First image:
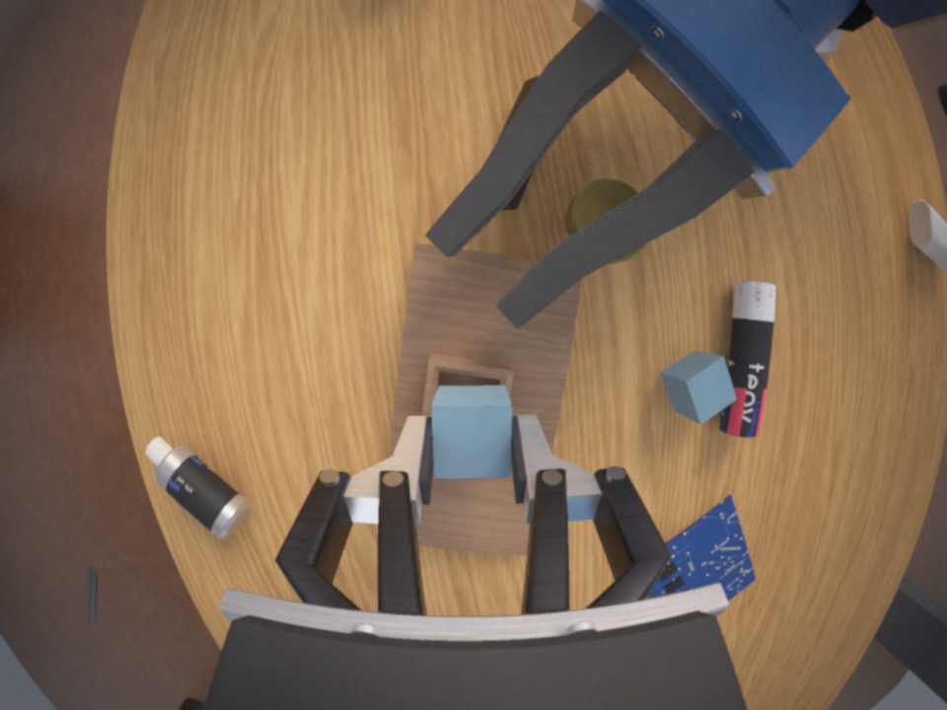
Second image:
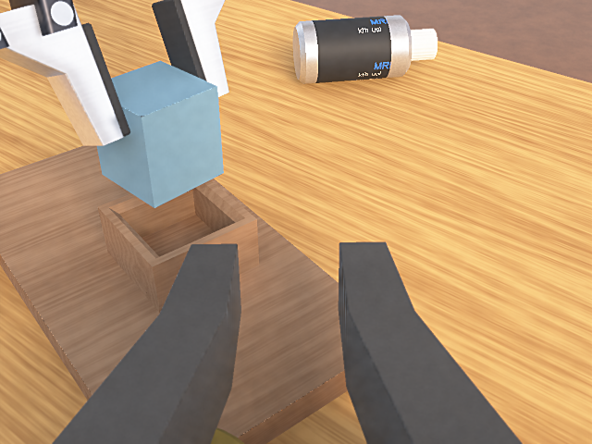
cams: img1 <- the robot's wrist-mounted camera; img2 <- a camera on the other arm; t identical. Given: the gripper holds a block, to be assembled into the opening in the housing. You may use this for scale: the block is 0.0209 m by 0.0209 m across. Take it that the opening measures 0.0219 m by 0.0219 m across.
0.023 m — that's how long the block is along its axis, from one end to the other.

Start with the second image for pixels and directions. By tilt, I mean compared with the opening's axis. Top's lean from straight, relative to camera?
1.9° away from the camera.
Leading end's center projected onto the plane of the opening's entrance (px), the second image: [169, 215]
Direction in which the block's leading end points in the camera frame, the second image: [0.00, 0.81, 0.59]
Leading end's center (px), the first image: [472, 417]

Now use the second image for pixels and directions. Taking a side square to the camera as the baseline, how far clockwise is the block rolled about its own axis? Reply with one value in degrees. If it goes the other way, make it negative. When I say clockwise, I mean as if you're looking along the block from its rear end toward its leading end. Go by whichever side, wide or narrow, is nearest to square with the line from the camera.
-33.7
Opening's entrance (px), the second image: [176, 212]

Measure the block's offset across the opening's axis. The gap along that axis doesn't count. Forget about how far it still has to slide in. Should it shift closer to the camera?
No

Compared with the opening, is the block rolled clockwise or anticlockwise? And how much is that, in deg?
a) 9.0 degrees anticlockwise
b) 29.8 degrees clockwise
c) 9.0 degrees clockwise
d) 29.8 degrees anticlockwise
a
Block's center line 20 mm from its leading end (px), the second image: [153, 99]
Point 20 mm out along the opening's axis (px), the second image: [166, 146]
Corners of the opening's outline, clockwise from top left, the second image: [118, 208], [191, 179], [235, 217], [158, 251]
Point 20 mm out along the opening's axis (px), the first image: [466, 423]
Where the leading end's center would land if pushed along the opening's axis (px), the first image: [471, 407]
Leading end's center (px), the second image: [163, 174]

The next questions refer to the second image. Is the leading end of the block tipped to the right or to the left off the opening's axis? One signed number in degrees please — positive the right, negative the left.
-0.8

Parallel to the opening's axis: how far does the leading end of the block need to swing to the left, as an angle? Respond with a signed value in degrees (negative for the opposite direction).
-0.8

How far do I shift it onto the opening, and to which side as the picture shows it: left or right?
2 mm to the right
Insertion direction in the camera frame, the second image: [0.00, 0.79, 0.61]
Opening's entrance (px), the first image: [465, 406]
